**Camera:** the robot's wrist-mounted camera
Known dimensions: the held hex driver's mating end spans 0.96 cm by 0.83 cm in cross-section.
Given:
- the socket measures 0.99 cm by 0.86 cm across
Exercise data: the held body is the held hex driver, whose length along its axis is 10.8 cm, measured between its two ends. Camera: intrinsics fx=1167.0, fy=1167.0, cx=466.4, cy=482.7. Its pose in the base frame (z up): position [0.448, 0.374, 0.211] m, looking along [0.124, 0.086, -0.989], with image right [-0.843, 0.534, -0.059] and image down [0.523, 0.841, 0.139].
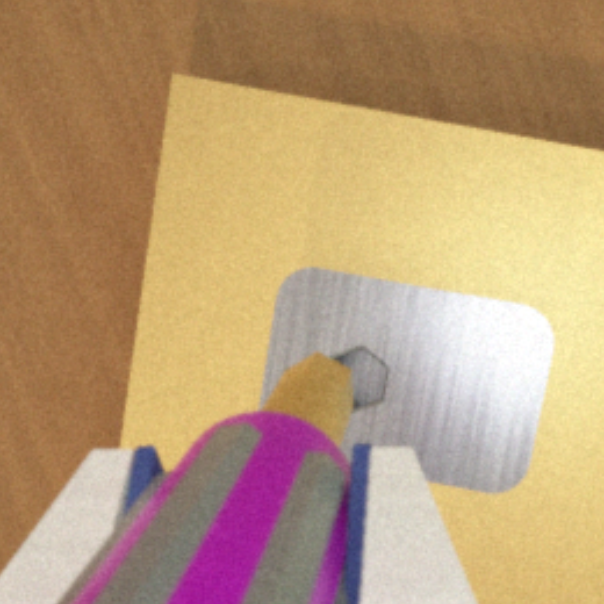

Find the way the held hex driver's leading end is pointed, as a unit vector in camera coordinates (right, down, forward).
[0.00, -0.33, 0.94]
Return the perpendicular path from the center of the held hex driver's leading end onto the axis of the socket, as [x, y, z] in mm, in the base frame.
[0.7, 0.3, 0.0]
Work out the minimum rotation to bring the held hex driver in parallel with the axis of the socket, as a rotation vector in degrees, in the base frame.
[11, -3, 0]
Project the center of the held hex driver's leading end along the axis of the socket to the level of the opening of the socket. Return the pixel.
(359, 374)
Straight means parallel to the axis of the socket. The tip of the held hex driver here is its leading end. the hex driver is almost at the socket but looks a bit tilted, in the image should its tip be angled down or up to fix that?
its tip should be angled down.
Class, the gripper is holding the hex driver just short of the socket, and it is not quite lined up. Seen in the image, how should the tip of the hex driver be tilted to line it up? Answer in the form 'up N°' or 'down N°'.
down 11°
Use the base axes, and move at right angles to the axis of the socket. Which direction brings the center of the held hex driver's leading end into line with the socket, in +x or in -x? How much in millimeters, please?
+x, 0.7 mm
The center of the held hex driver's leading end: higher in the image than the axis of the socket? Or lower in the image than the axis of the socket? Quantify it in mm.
higher, 0.7 mm
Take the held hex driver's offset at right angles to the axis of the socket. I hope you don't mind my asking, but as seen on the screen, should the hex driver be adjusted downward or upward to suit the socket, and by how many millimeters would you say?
Downward, 0.7 mm
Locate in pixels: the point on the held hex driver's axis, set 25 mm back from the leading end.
(292, 445)
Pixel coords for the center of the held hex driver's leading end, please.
(320, 387)
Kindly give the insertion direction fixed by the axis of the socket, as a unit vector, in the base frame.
[0.00, 0.00, -1.00]
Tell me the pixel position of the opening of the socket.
(356, 379)
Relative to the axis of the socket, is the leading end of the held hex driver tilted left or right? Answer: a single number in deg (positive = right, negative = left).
-3
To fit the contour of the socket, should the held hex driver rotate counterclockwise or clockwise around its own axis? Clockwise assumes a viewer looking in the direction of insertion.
clockwise
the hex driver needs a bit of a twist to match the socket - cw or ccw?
cw
